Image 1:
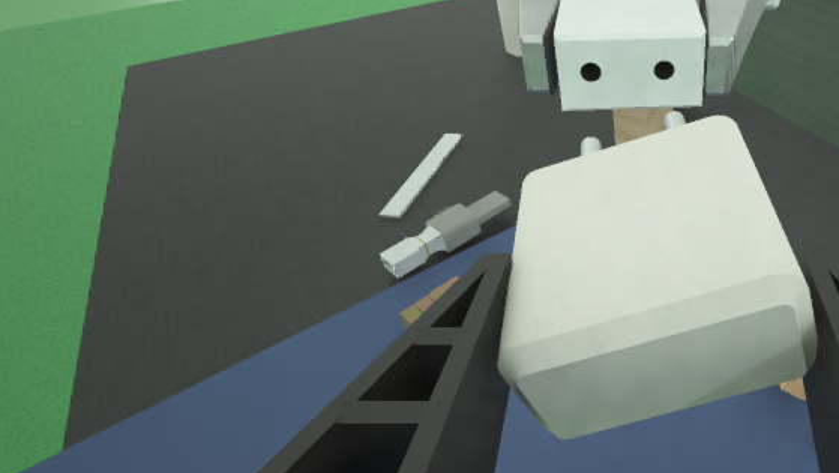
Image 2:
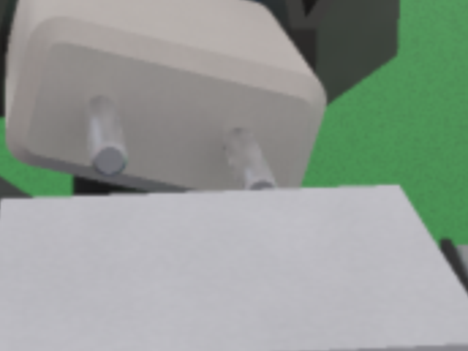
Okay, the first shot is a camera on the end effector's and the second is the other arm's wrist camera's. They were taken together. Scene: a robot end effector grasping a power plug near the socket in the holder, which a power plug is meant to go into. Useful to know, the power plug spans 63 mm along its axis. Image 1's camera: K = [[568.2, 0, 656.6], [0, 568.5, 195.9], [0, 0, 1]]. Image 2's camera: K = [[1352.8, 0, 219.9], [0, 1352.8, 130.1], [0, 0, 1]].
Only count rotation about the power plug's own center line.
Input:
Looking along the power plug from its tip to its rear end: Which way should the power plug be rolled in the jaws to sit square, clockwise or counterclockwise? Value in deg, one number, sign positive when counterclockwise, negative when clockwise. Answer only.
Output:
16
